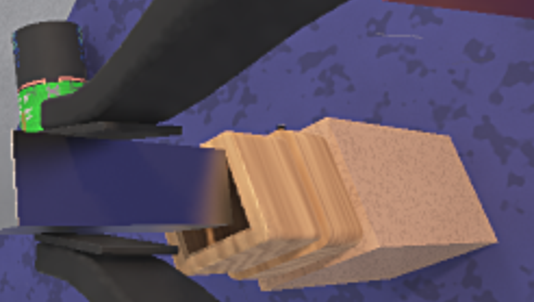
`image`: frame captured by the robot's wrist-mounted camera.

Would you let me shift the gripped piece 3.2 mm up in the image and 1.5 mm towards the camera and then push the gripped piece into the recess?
Not yet. That move goes the wrong way. Twist the gripped piece 15.1 deg counterclockwise, as seen from its back end. Move the gripped piece 3.2 mm down in the image and 1.5 mm towards the camera. Then push it straight in.
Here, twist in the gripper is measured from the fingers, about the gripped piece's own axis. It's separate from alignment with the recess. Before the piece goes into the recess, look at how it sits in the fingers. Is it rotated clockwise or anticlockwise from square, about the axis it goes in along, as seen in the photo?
It's rotated anticlockwise from square.
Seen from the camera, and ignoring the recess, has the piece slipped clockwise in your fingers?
No
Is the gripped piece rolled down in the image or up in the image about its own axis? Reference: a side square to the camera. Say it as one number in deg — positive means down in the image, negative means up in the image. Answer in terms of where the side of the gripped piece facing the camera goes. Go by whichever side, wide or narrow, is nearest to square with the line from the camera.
-9.2
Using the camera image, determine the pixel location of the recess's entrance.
[203, 205]
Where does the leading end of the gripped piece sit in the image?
[198, 191]
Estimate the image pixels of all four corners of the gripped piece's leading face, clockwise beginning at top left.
[165, 161], [225, 149], [233, 224], [172, 232]
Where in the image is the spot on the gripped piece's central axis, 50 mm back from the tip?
[49, 186]
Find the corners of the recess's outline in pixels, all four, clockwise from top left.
[163, 184], [221, 153], [247, 227], [186, 254]
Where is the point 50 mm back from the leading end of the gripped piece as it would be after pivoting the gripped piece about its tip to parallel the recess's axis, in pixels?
[49, 186]
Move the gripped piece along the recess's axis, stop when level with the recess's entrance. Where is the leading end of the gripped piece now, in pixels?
[198, 191]
